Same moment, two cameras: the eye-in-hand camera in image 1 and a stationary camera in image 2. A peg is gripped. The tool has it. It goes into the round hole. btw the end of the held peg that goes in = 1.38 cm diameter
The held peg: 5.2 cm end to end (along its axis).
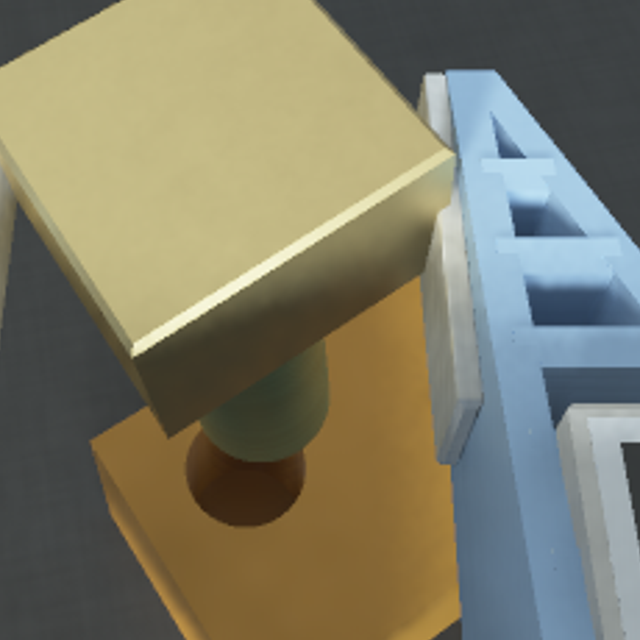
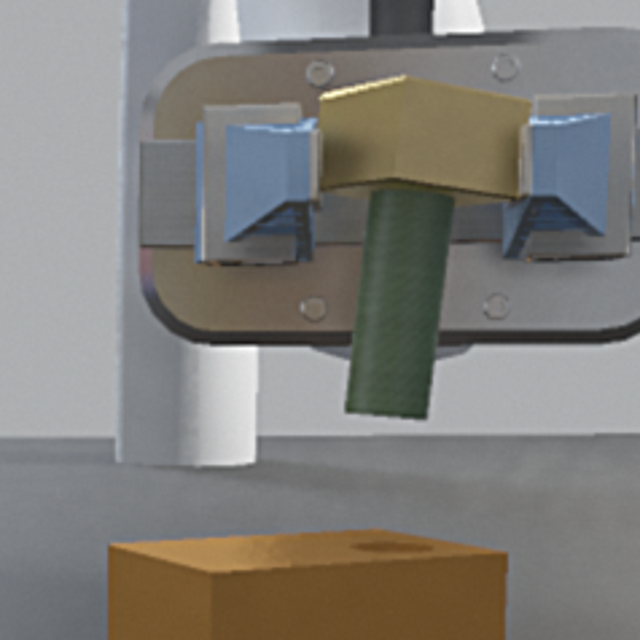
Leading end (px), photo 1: (262, 395)
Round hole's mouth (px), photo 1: (245, 467)
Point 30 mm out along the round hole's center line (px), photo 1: (245, 358)
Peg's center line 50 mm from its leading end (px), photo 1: (200, 132)
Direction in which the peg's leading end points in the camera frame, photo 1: [0.09, 0.53, 0.84]
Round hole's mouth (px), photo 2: (392, 547)
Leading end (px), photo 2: (385, 417)
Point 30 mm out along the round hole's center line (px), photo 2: (397, 367)
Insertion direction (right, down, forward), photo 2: [0.01, 0.99, 0.15]
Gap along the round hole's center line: 21.8 mm
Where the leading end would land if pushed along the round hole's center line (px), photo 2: (381, 547)
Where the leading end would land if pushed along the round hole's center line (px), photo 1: (260, 470)
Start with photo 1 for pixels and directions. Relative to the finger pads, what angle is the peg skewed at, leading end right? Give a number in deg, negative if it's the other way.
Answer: 5
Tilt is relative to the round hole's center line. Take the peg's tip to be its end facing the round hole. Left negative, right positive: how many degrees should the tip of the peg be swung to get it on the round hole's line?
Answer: -5°
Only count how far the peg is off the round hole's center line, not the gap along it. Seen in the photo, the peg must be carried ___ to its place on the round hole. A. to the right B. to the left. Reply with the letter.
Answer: B
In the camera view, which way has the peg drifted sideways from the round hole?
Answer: To the right
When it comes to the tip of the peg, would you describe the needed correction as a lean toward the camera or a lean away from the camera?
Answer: Toward
